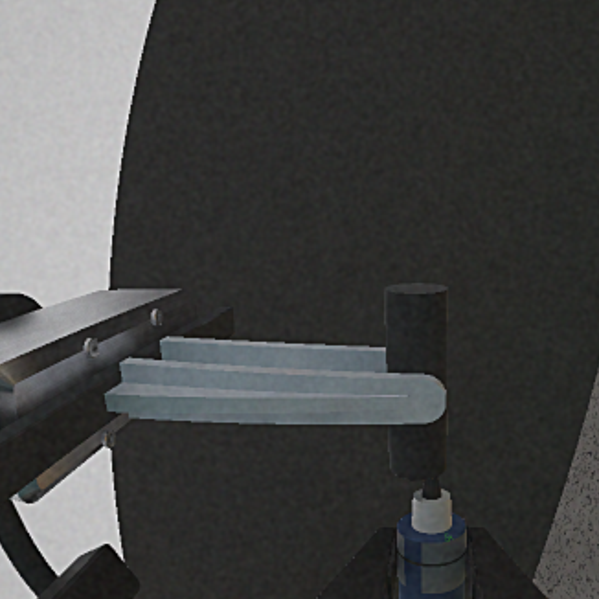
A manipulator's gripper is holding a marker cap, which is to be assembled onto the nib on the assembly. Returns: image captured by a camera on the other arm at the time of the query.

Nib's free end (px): [431, 475]
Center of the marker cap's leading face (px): [418, 466]
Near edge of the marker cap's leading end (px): [417, 481]
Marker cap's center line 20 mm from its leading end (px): [417, 395]
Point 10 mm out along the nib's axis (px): [431, 439]
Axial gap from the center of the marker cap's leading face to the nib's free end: 1.5 mm
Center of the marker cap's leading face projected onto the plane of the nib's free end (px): [418, 472]
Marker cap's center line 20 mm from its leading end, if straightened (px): [417, 392]
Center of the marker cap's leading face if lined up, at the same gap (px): [431, 470]

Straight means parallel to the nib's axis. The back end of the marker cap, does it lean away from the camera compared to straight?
No

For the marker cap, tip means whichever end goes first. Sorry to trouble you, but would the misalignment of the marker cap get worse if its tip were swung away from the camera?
Yes

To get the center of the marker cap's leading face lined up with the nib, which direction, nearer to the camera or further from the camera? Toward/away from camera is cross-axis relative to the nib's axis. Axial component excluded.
Nearer

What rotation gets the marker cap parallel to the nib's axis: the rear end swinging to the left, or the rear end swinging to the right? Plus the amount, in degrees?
0°

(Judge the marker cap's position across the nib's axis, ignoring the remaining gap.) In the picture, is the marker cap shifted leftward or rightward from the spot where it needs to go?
It's shifted leftward.

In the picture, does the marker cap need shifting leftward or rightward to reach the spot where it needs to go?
It needs shifting rightward.
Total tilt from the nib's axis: 7°
